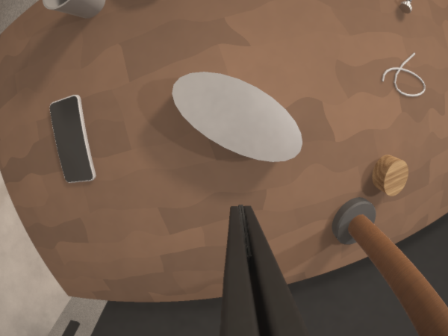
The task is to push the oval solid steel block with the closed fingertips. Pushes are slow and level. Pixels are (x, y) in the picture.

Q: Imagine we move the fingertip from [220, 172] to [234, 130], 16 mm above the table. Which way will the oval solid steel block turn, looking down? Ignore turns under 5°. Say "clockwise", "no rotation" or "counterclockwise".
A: no rotation

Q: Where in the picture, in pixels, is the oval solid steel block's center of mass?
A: [238, 116]

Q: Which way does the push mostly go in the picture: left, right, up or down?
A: up
